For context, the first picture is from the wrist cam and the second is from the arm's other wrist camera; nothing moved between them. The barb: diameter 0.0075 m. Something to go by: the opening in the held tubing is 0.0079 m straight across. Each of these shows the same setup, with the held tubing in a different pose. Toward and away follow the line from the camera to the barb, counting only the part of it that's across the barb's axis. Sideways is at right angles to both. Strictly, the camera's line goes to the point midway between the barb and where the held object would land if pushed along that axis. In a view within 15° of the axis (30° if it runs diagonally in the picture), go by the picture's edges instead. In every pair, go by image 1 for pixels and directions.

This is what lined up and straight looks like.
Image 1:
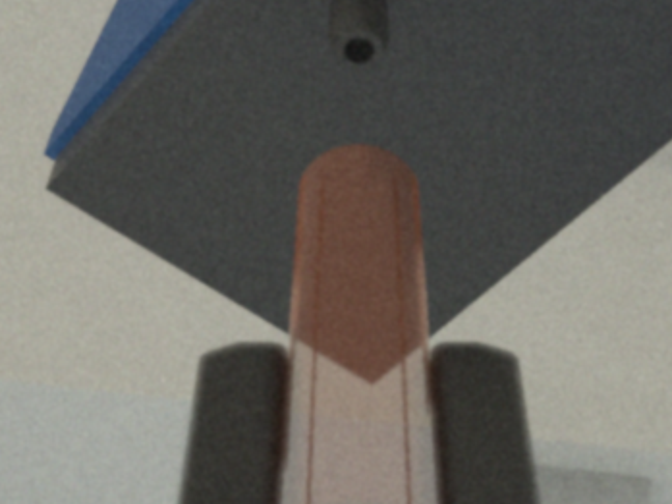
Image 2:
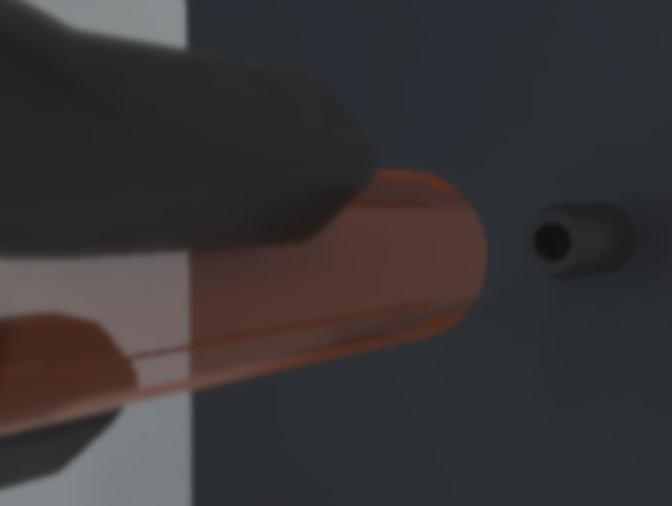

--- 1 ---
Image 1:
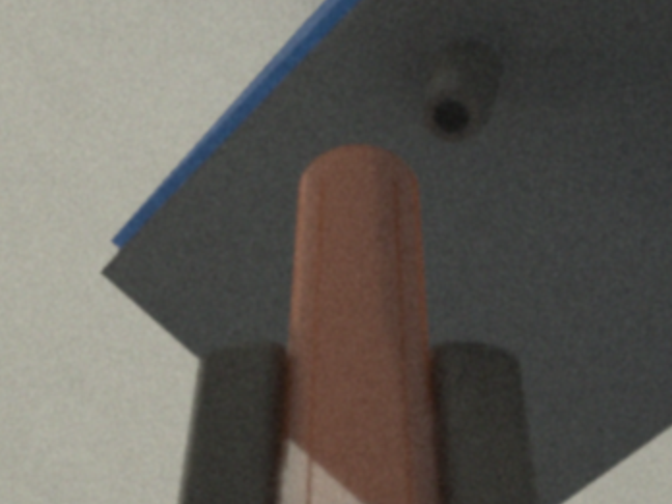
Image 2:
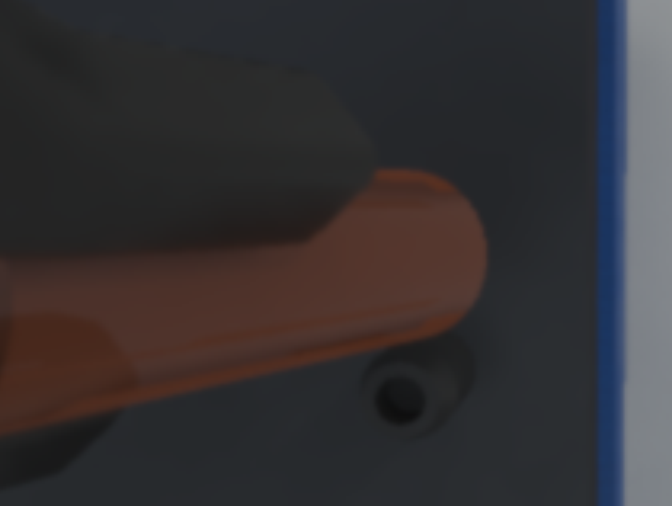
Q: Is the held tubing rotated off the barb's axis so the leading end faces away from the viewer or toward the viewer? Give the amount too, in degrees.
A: 8° toward

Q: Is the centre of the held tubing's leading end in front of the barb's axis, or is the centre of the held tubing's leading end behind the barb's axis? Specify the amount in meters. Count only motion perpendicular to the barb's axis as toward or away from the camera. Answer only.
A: 0.0100 m behind

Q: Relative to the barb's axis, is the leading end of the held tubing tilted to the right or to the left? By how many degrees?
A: 15° left
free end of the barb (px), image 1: (451, 116)

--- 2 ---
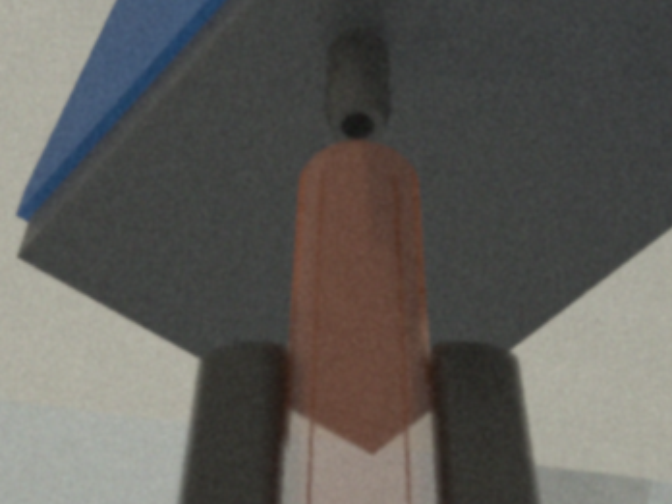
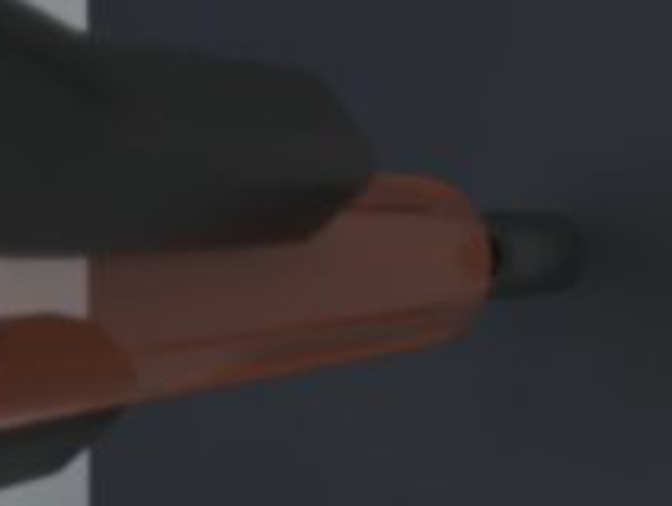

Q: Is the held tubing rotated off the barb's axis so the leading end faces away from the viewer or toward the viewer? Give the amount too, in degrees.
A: 0°

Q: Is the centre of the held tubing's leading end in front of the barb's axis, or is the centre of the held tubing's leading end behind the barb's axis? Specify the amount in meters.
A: 0.0001 m behind

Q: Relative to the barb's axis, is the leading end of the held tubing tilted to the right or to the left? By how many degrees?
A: 0°
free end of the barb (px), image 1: (357, 126)

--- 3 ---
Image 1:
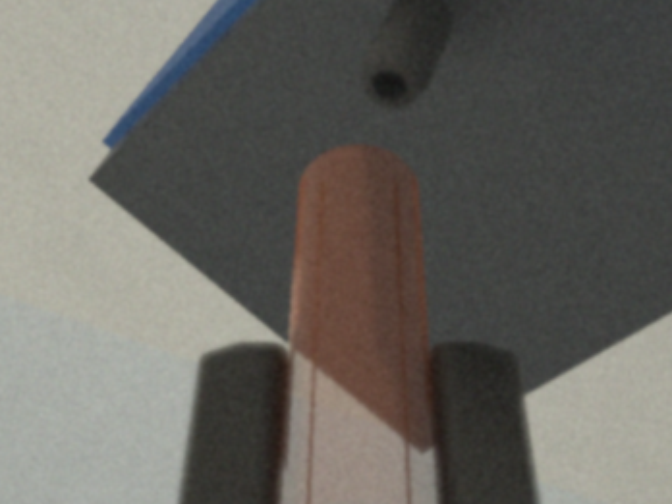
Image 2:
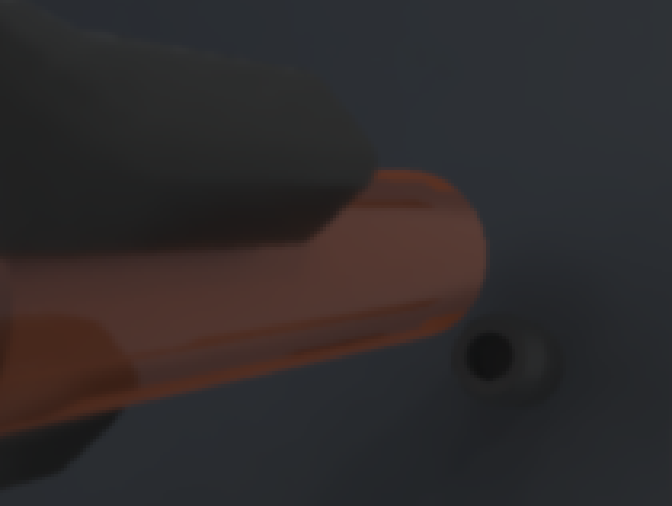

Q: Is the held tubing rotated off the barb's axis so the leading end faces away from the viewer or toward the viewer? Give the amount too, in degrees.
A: 6° away

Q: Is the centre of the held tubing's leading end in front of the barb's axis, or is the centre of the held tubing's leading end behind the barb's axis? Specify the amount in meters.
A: 0.0079 m behind

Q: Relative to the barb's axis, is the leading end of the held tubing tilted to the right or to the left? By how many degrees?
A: 15° left
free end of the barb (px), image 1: (389, 85)
